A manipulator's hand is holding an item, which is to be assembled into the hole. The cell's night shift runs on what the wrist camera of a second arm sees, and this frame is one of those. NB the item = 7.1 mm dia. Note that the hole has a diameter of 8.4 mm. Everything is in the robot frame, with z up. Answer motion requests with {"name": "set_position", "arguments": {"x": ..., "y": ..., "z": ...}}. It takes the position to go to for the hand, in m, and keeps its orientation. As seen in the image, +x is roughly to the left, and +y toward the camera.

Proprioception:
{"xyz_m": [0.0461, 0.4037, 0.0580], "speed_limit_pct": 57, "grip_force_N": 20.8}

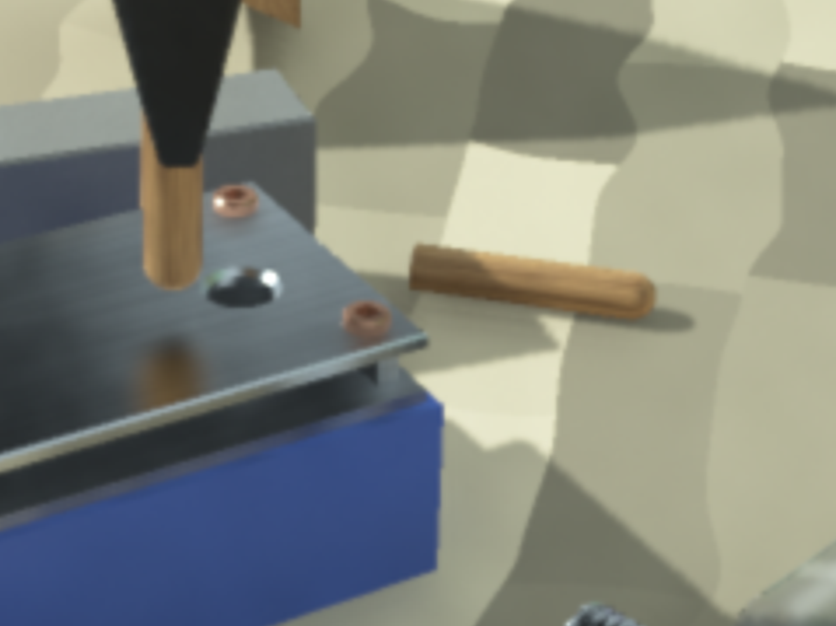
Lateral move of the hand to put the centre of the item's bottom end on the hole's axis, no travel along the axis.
{"name": "set_position", "arguments": {"x": 0.0386, "y": 0.3967, "z": 0.0580}}
